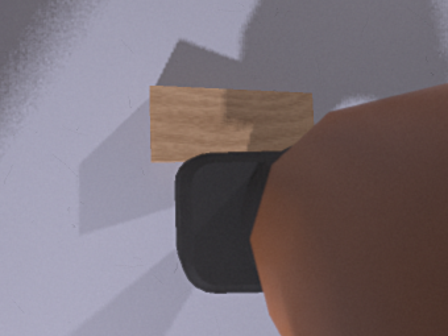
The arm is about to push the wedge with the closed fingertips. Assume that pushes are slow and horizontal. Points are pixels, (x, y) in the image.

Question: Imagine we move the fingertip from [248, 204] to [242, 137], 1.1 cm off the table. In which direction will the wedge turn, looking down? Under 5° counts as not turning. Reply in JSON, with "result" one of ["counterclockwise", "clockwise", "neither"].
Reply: {"result": "counterclockwise"}

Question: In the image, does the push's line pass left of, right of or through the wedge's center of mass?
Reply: Right of it

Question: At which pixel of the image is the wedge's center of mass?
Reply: [211, 126]

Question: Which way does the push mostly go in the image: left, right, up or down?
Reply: up
